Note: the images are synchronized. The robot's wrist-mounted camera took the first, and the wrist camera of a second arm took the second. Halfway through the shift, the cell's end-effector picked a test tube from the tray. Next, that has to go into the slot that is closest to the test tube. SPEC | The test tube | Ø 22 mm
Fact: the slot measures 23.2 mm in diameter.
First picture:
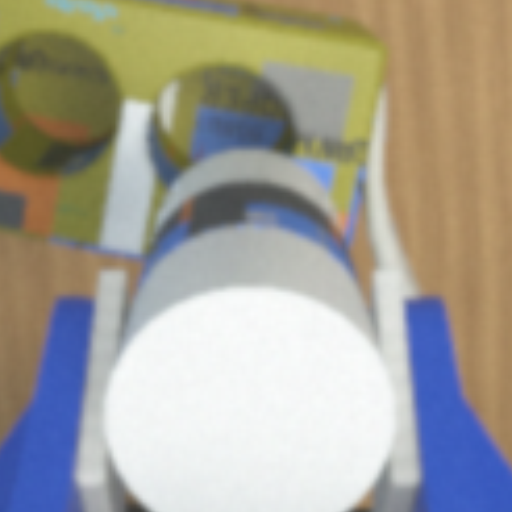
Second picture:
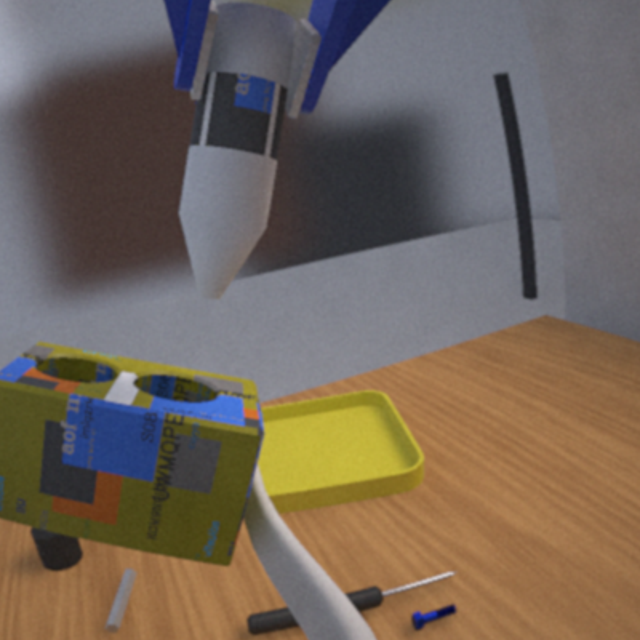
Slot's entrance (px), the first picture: (220, 140)
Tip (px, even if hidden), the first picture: (247, 200)
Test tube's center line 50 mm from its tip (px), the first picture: (248, 322)
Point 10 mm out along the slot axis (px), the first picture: (218, 152)
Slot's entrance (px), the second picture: (175, 385)
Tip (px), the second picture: (209, 296)
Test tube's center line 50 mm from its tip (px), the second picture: (241, 103)
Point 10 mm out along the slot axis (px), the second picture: (181, 350)
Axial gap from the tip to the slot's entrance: 25.8 mm
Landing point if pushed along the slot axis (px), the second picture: (192, 391)
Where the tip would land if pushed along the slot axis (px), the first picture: (247, 161)
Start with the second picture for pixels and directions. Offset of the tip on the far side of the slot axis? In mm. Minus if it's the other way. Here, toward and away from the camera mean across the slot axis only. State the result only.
-2.6
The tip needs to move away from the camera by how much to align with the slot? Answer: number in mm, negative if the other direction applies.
2.6
